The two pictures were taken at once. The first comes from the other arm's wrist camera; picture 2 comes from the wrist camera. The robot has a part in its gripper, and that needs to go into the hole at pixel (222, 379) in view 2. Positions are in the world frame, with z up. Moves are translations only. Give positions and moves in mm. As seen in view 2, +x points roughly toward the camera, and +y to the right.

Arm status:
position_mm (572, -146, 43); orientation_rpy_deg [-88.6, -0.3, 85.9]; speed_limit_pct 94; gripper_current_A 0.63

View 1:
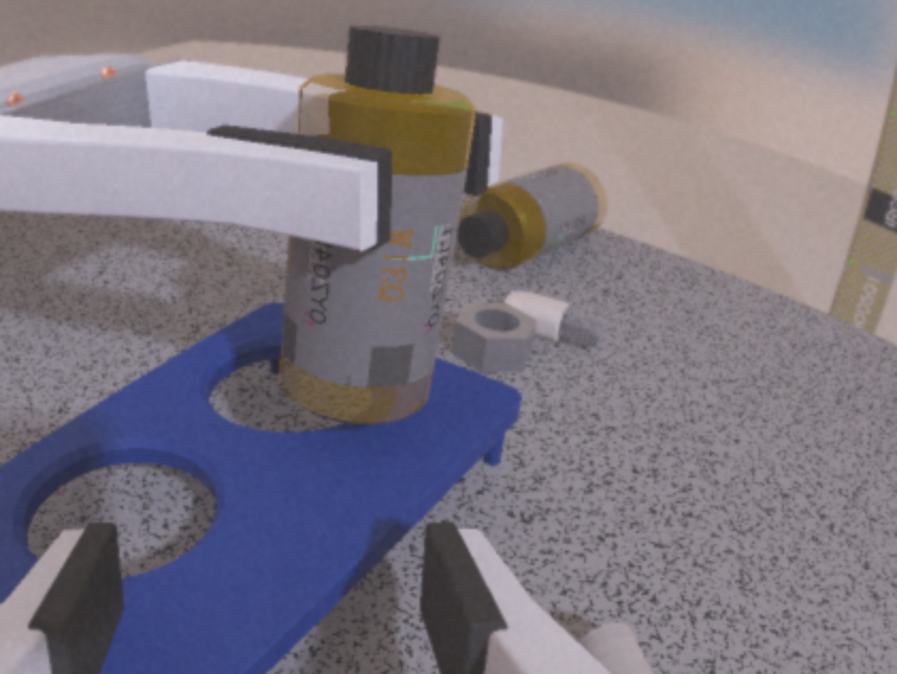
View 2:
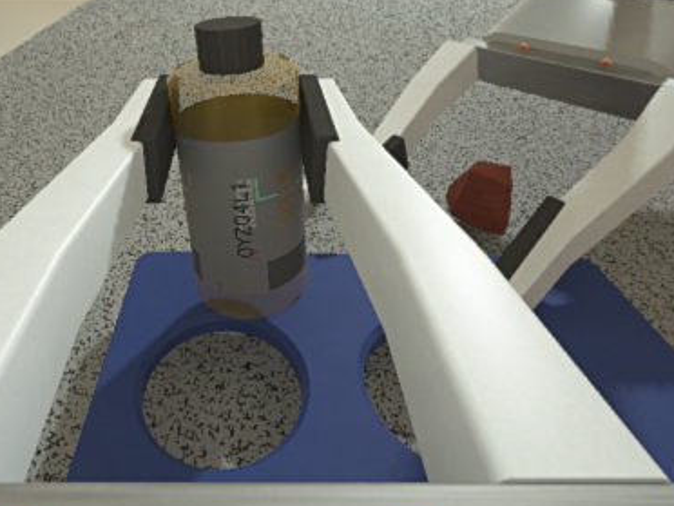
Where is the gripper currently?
(572, -146, 43)
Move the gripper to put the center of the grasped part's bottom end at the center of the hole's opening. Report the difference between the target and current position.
(26, -11, -11)
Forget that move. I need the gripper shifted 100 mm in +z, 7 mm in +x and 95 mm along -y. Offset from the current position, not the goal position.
(7, -95, 100)
